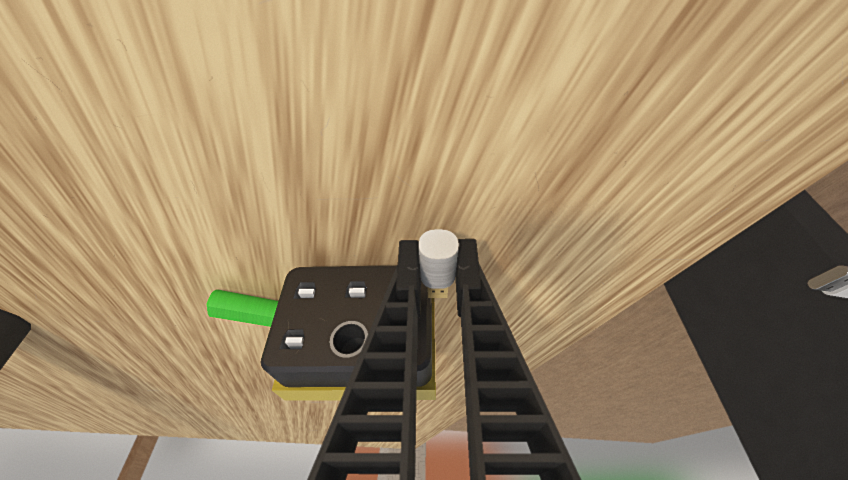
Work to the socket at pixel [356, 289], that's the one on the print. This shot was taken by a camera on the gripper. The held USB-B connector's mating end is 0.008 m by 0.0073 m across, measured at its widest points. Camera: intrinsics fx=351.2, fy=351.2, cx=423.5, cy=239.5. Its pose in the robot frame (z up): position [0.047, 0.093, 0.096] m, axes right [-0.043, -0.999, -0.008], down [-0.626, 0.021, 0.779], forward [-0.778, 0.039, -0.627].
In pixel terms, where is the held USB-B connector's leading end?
(437, 290)
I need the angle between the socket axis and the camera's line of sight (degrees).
33
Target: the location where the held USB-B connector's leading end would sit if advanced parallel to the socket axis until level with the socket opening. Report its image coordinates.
(437, 292)
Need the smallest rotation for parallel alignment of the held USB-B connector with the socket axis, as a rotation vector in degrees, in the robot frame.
[0, 2, 1]
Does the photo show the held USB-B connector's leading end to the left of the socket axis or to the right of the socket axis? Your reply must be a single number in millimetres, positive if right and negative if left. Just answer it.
33.4
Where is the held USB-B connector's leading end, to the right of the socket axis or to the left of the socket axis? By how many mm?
33.4 mm right
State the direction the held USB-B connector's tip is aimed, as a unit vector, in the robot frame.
[-1.00, 0.02, -0.04]
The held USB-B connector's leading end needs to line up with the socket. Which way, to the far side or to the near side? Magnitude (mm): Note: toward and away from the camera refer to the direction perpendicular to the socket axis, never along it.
10.0 mm to the far side
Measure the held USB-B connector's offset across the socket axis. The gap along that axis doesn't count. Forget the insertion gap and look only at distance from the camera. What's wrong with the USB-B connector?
Too close to the camera.
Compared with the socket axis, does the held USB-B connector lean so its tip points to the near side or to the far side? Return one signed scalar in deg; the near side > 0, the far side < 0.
-3
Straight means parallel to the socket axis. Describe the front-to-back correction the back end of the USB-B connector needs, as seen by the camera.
Leaning away from the camera
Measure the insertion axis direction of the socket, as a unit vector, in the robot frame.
[-1.00, 0.00, 0.00]
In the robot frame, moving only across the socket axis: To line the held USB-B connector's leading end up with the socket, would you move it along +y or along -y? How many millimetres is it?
34.8 mm +y
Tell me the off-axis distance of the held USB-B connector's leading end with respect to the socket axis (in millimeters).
34.9
